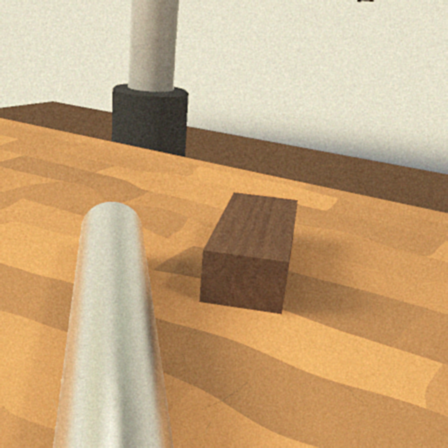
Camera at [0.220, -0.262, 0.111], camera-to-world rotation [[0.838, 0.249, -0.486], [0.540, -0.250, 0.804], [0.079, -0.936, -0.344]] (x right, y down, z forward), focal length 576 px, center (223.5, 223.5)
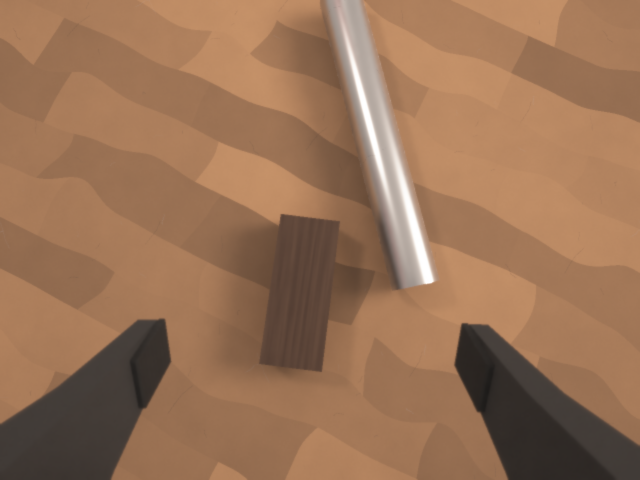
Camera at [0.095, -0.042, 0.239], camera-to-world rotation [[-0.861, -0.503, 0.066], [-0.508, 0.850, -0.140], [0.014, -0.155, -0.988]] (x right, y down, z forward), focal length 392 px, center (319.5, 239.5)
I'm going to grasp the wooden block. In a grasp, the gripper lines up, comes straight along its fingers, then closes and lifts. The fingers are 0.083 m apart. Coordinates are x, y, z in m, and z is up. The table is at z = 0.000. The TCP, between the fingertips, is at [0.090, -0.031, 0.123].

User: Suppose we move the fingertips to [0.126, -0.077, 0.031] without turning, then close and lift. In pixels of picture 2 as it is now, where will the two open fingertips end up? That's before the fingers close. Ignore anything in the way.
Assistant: [222, 213] and [375, 216]

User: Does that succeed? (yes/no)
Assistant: no
